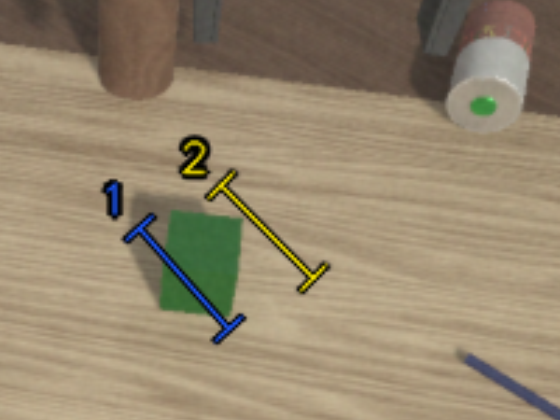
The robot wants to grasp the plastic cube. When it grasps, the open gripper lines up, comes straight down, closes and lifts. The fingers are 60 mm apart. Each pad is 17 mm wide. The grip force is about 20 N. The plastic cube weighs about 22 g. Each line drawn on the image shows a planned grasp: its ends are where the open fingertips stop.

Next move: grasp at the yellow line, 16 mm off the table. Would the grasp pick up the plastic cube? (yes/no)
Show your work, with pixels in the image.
Open fingertips: (221, 185) and (313, 278)
Way in: clear.
Between the pads: nothing. They close 4 mm to the side of it.
Answer: no
